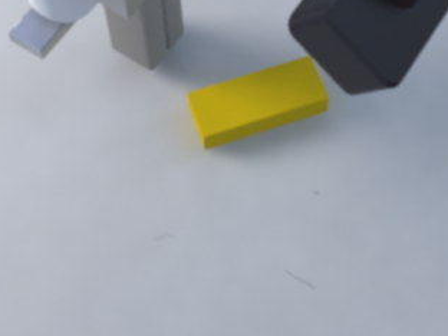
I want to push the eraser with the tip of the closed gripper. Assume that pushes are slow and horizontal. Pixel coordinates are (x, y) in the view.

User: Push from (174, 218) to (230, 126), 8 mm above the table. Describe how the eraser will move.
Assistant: It slides, and turns clockwise by about 15° (seen from above).
